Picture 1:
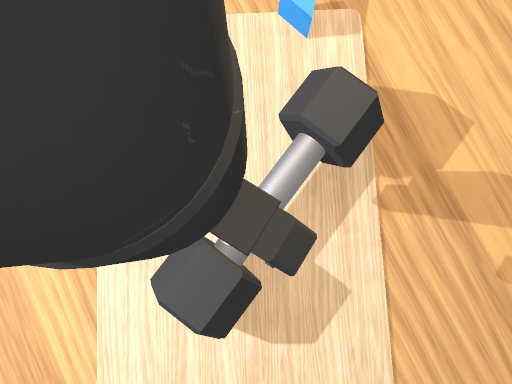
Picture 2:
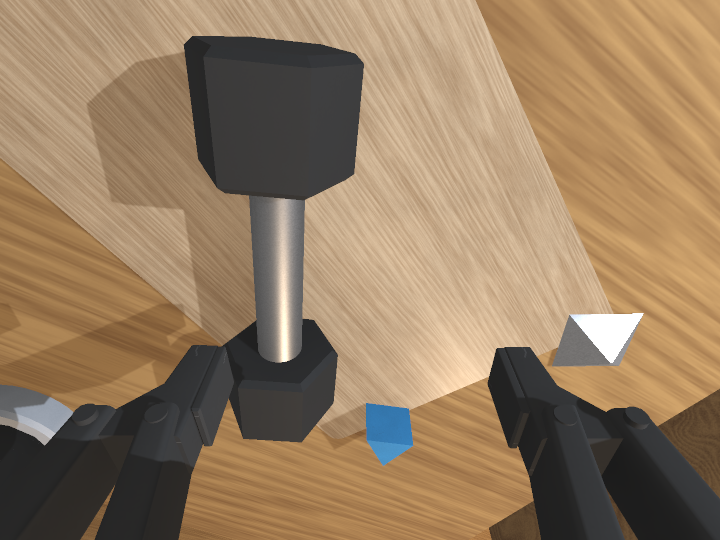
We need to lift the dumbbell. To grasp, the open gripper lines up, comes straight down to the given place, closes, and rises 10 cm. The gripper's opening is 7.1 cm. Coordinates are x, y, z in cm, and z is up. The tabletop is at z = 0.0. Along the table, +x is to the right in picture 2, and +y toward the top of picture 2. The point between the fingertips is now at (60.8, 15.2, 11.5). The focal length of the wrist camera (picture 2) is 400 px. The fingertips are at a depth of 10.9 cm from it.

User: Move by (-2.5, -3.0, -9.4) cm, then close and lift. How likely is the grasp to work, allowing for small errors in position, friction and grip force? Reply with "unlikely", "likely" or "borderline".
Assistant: borderline

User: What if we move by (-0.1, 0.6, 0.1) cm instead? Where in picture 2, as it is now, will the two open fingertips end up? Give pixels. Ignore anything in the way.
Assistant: (220, 349) and (490, 351)

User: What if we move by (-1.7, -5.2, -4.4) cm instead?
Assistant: (241, 374) and (403, 375)
